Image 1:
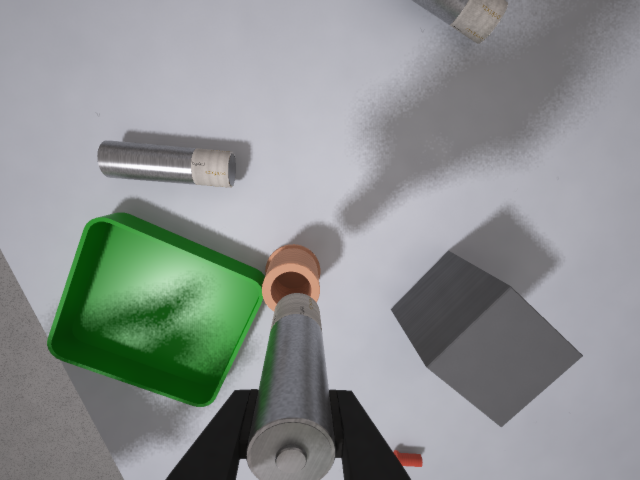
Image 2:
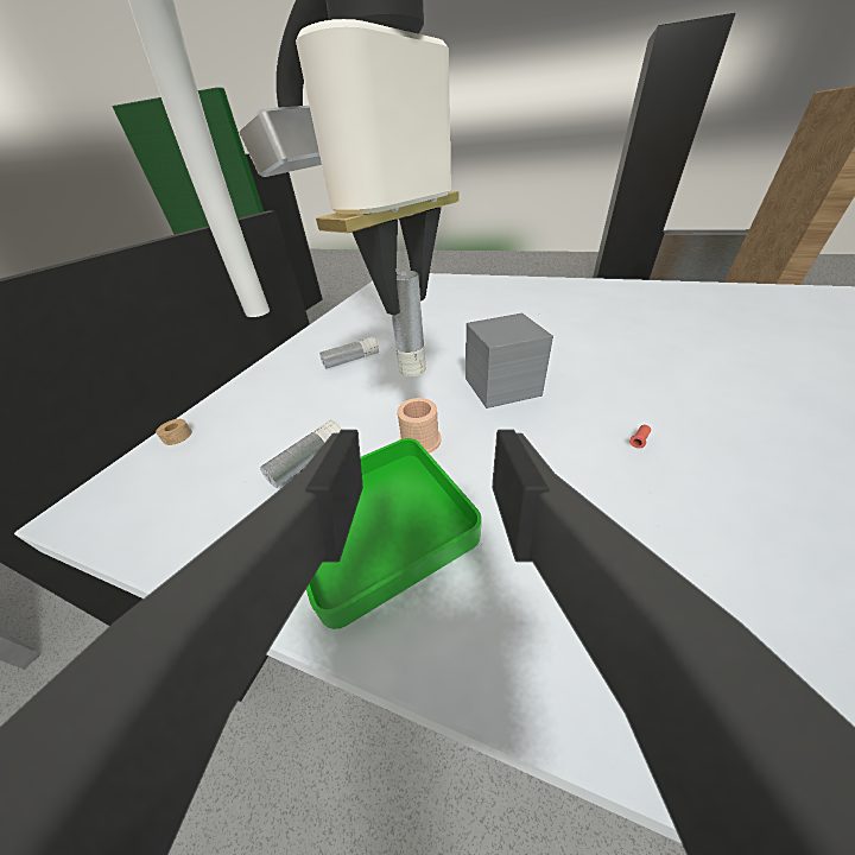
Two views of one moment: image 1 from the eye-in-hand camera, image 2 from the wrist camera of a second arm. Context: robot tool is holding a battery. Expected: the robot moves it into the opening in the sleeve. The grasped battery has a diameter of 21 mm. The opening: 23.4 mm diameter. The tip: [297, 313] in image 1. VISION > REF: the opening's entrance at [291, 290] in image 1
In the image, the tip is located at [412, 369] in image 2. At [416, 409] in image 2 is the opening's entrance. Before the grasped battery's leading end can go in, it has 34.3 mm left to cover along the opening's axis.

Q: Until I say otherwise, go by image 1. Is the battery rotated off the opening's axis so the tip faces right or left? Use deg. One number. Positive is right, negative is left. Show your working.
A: Tip at [297, 313]
50 mm back along its center line: [293, 393]
If it were straight, that would be at [294, 393]
The difference has a component of 0.2 px left
At about 3.36 px/mm, that's 0.2 / 3.36 = 0.1 mm
Its tail end leans asin(0.1 / 50) = 0° that way
Answer: 0
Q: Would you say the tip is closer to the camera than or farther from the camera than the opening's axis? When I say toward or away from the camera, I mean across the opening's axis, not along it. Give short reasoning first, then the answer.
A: Image 1: tip at [297, 313], opening at [291, 290]
Image 2: tip at [412, 369], opening at [416, 409]
Let g be the gap along the axis, d the offset away from image 1's camera, and s the offset to the right in image 1
s ≈ 3.8 mm
In image 1 it looks 10.2 mm out along the axis: 0.4 g + 0.92 d - 0.03 s = 10.2
In image 2 it looks 30.7 mm out along the axis: 0.8 g - 0.41 d + 0.43 s = 30.7
Solving: g = 34.4 mm, d = -3.8 mm
Answer: Closer
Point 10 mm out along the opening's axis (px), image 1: [290, 298]
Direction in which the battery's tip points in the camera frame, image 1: [-0.05, -0.23, 0.97]
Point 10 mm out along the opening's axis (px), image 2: [415, 399]
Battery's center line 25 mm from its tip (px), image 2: [409, 339]
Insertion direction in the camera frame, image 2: [0.07, 0.77, 0.64]
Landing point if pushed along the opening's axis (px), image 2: [416, 405]
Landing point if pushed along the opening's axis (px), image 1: [298, 285]
